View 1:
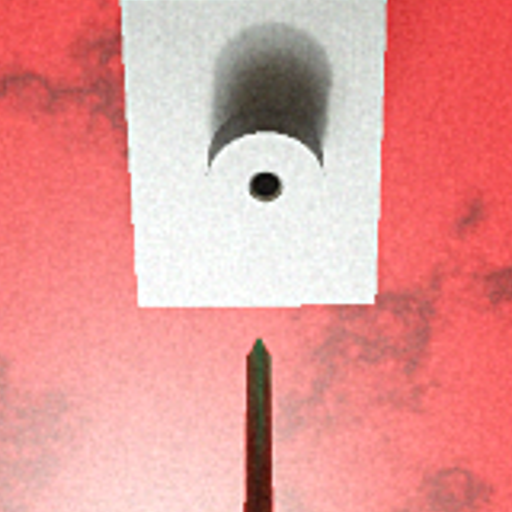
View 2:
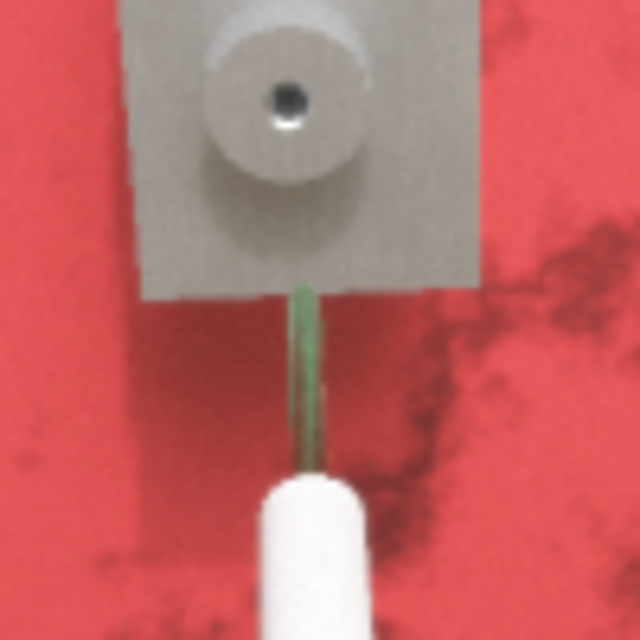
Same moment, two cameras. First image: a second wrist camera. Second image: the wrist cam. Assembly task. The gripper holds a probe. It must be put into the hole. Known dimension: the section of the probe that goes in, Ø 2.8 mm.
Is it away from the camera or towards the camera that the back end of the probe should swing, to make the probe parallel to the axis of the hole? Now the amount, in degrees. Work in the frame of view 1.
0°
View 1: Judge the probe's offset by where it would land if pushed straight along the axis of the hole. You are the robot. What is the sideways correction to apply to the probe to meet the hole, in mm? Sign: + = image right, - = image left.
+1 mm
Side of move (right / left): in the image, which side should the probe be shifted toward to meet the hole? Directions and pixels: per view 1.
Right
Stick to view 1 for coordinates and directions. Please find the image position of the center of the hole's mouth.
(265, 186)
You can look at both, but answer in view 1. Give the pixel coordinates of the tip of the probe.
(259, 338)
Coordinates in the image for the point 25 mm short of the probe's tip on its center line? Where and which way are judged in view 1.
(258, 475)
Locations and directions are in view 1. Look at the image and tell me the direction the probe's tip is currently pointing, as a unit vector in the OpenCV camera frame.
[0.00, -0.61, 0.79]
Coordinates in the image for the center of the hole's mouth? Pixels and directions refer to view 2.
(288, 105)
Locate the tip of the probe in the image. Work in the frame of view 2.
(302, 282)
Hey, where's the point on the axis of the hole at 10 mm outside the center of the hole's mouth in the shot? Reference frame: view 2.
(288, 146)
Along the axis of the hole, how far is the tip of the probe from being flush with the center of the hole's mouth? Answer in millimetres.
38 mm
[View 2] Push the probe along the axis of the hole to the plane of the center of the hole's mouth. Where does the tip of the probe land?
(298, 105)
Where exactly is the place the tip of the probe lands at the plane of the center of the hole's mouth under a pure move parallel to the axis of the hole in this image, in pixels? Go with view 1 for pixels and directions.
(258, 186)
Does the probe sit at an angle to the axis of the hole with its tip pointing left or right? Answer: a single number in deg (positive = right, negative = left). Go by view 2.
0
